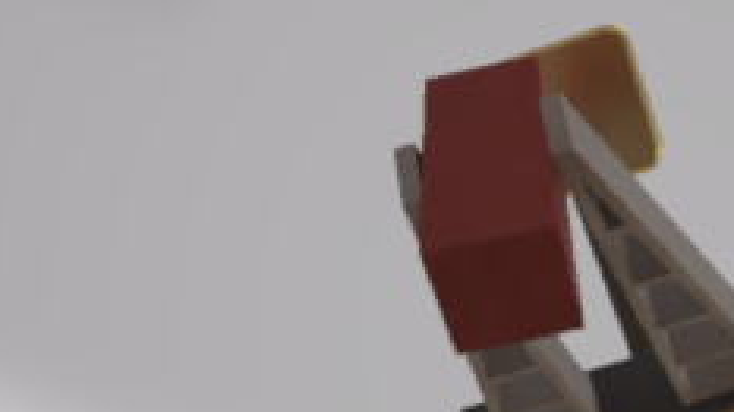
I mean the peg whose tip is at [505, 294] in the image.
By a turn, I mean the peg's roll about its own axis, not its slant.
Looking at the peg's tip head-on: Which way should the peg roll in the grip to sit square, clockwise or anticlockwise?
anticlockwise
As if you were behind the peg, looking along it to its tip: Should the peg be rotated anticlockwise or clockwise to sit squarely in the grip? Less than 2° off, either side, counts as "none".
clockwise
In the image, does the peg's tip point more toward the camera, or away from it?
toward
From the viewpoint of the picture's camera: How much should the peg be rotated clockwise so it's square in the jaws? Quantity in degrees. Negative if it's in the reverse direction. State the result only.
-7
